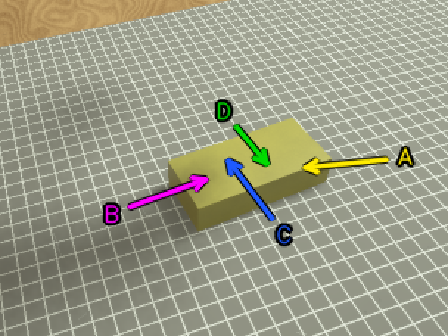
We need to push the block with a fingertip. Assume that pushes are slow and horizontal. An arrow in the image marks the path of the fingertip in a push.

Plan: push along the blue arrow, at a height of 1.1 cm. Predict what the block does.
It slides, and turns clockwise by about 35° (seen from above).
